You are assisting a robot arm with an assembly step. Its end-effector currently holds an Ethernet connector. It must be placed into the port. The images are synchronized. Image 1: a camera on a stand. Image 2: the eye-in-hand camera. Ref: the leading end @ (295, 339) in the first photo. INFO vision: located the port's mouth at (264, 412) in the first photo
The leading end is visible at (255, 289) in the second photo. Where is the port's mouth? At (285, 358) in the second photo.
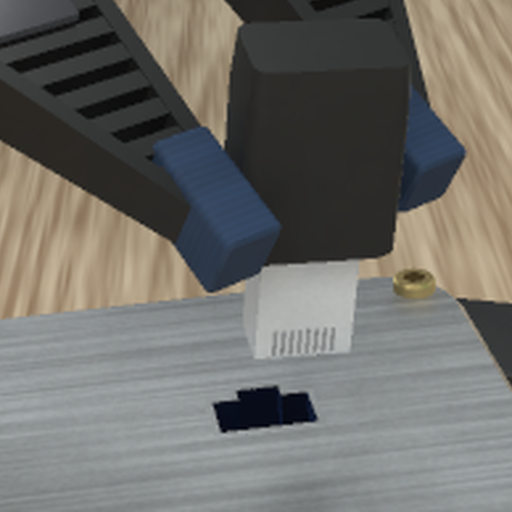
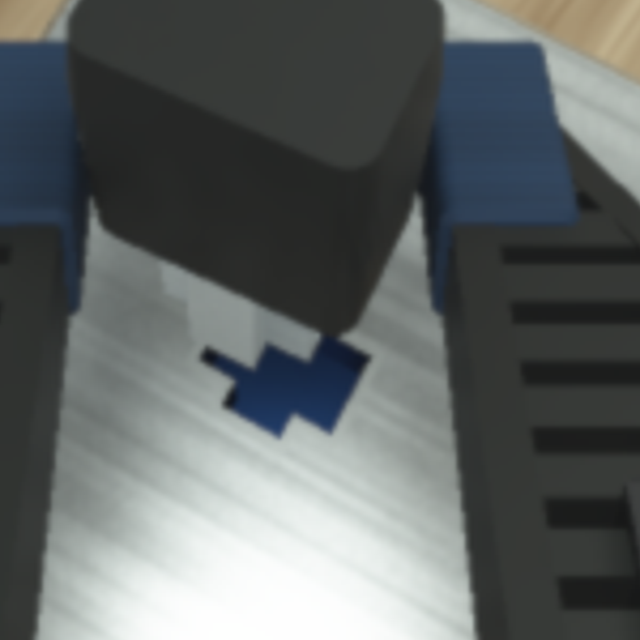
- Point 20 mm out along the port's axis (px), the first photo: (257, 261)
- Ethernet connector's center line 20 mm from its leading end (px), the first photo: (308, 197)
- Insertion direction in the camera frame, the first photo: [0.06, 0.97, 0.24]
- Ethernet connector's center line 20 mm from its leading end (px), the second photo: (255, 178)
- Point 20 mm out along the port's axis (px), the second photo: (286, 324)
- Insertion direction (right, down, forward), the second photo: [0.01, 0.30, 0.95]
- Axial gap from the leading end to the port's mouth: 11 mm
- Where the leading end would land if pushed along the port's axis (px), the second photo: (257, 309)
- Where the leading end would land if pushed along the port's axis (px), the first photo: (298, 418)

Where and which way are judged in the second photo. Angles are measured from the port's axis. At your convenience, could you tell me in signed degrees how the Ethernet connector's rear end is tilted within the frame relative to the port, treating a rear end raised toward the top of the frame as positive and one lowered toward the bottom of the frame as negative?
+11°

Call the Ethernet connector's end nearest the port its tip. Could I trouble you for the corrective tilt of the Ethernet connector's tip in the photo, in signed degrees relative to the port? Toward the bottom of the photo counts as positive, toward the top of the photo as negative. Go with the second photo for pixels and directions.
-11°

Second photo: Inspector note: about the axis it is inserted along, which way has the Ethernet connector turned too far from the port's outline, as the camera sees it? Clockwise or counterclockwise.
counterclockwise

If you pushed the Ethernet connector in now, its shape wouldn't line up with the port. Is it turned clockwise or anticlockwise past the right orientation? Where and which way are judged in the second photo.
It's turned anticlockwise past it.

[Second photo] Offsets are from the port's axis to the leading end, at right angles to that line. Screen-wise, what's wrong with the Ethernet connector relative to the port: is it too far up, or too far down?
It's too far up on the screen.

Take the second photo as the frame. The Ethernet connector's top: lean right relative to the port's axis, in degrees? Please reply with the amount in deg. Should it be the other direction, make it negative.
1

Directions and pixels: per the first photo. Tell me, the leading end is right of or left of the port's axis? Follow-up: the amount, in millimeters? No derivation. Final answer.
4 mm right

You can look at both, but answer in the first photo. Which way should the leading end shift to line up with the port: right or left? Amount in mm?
4 mm left
